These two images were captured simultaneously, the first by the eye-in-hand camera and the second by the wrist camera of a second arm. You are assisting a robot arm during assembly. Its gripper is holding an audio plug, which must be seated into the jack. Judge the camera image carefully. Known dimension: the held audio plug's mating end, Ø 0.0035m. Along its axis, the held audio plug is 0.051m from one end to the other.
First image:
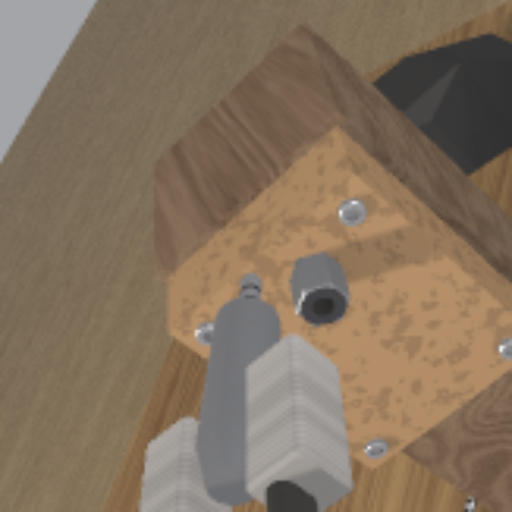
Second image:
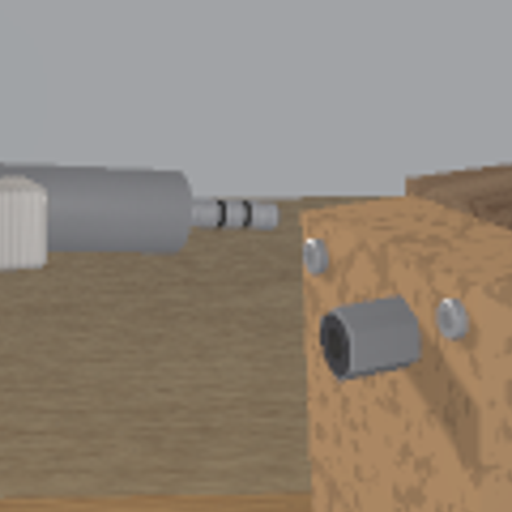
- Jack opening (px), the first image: (323, 306)
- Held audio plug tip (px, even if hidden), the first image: (251, 281)
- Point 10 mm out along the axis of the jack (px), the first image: (331, 342)
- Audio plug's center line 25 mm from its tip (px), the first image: (243, 365)
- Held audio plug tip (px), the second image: (275, 216)
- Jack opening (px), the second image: (335, 345)
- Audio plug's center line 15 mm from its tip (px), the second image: (167, 211)
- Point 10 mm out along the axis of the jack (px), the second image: (266, 358)
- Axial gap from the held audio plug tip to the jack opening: 7.5 mm
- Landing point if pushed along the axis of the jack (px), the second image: (328, 208)
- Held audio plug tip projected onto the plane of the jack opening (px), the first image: (248, 255)

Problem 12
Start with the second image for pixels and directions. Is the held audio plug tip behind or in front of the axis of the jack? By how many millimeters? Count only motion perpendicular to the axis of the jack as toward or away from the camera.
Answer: In front, 4.4 mm

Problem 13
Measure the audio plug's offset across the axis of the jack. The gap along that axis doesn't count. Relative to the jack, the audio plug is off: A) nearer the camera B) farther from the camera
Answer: A

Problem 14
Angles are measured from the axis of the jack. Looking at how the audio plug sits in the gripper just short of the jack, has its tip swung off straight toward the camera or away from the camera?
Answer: Its tip has swung 3° away from the camera.

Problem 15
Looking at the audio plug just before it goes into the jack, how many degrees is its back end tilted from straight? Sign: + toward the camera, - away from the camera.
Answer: +3°

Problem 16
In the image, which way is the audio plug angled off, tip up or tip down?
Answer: Tip down

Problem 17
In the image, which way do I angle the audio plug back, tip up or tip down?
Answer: Tip up

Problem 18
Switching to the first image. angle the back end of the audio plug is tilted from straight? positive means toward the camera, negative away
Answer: +9°

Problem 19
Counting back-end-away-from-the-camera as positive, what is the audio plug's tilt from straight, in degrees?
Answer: -9 degrees

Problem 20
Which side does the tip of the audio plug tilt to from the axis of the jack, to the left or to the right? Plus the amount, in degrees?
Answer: Right, 6°

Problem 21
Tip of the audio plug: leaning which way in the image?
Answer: Right
